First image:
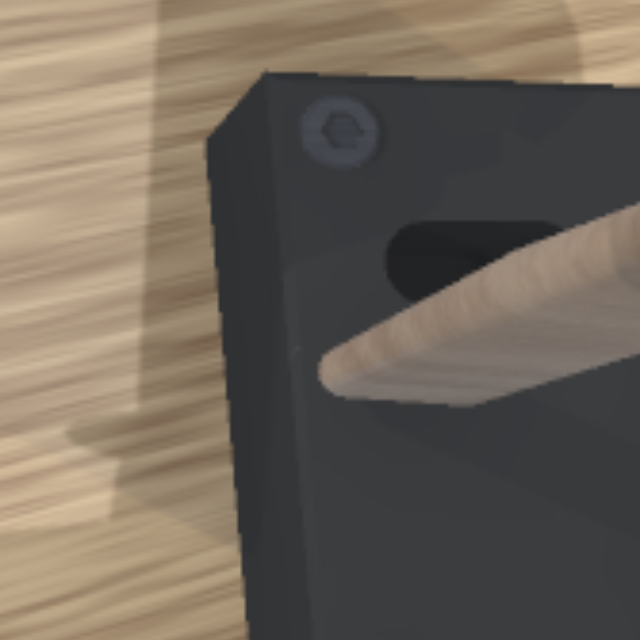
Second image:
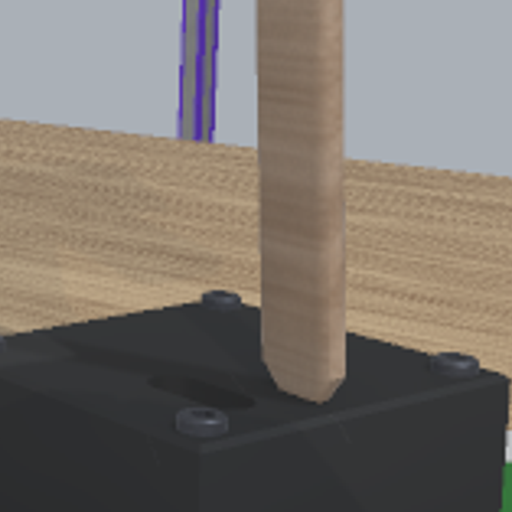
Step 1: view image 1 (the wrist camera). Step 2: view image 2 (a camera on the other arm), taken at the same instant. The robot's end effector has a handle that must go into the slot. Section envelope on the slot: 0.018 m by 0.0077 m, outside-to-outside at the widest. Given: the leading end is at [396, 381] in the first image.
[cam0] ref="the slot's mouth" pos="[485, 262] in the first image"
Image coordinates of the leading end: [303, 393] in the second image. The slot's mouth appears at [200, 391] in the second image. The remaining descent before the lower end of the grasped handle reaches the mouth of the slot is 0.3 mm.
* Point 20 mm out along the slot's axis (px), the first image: [547, 241]
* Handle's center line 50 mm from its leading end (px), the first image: [570, 310]
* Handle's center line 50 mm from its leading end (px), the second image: [298, 29]
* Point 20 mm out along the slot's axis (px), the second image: [206, 250]
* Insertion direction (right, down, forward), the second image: [0.01, 0.98, 0.20]
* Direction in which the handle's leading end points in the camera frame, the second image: [0.07, 0.97, 0.21]
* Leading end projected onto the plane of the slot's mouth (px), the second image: [303, 395]
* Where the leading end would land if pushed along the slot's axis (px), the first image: [395, 381]

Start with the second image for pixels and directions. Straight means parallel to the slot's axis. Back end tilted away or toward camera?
toward

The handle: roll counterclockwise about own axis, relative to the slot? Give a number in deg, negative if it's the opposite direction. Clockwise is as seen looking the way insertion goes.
-7

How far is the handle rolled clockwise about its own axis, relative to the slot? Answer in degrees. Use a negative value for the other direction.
7
